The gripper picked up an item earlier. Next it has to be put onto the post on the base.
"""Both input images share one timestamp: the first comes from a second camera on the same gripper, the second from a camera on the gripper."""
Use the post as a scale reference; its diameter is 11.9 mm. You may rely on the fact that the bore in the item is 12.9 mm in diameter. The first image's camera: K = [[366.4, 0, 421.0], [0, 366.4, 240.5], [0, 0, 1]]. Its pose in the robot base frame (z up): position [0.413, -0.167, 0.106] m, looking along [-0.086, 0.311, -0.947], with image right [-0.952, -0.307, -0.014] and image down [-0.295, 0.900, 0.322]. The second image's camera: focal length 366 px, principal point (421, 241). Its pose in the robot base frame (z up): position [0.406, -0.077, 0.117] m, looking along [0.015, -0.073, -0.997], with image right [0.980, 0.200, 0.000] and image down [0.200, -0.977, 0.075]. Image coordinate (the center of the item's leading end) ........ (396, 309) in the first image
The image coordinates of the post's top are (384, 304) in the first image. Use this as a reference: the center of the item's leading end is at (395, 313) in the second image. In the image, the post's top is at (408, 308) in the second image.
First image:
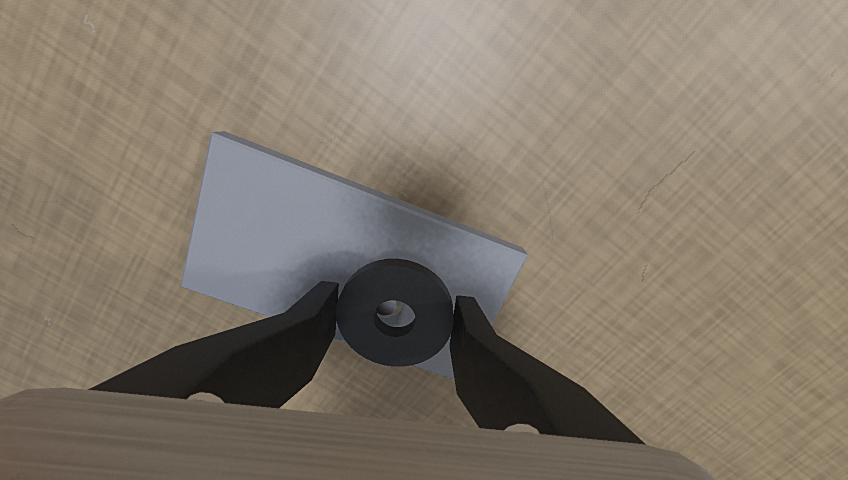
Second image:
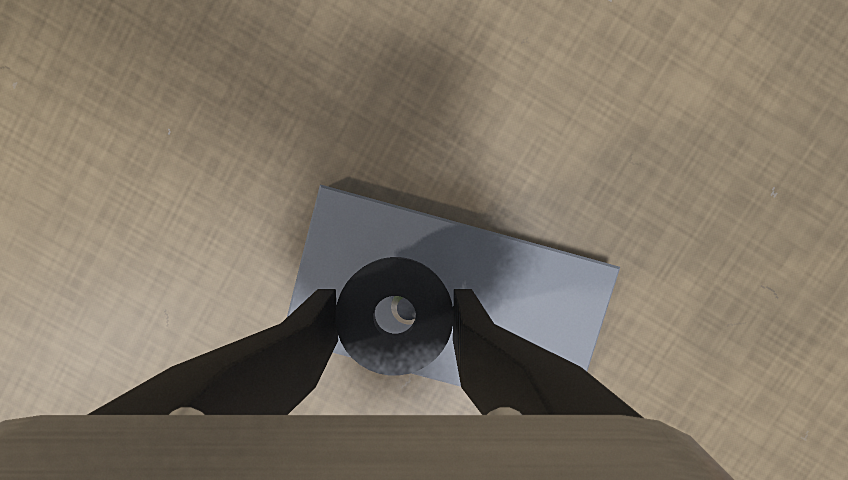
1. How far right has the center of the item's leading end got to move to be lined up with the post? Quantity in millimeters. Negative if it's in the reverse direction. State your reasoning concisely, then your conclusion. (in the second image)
Leading end at (395, 313), post at (408, 308)
Gap along the axis ≈ 3.5 mm
Pushed straight on, it lands at (396, 310)
Its miss has a component of 12.0 px left
Scale that way ≈ 3.07 px/mm
Offset = 12.0 / 3.07 = 3.9 mm
Answer: 3.9

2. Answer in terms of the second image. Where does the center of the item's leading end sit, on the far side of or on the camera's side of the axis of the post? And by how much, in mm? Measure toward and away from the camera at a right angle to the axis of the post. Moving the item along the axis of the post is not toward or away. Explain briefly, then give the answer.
The second image: leading end at (395, 313), post at (408, 308)
The first image: leading end at (396, 309), post at (384, 304)
Let g be the gap along the axis, d the offset away from the second image's camera, and s the offset to the right in the second image
s ≈ -3.9 mm
In the second image it looks 2.0 mm out along the axis: 0.26 g + 0.96 d + 0.06 s = 2.0
In the first image it looks 0.7 mm out along the axis: 0.49 g - 0.87 d - 0.07 s = 0.7
Solving: g = 3.4 mm, d = 1.4 mm
Answer: far side, 1.4 mm

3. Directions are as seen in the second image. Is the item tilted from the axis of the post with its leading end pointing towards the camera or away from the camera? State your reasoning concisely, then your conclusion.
If it were straight, the item would be seen about 16° from end-on
It's seen about 13° from end-on
Its tail end leans 16 - 13 = 3° towards the camera, so its leading end points away from the camera
Answer: away
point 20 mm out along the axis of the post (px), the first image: (376, 340)
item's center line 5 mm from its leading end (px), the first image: (394, 318)
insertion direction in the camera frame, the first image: [0.01, -0.32, 0.95]
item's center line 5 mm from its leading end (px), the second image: (394, 316)
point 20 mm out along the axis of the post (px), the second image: (406, 327)
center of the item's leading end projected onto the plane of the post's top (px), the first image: (397, 304)

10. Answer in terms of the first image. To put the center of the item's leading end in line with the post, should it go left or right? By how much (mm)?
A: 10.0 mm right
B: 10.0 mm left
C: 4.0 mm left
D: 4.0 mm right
C

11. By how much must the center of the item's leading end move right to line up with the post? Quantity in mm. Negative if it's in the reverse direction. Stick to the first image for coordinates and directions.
-4.0

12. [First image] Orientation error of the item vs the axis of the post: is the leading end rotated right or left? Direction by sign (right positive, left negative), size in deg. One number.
2

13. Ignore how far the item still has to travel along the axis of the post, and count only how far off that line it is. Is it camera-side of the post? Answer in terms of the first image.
Yes.

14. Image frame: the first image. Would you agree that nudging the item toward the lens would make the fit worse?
Yes
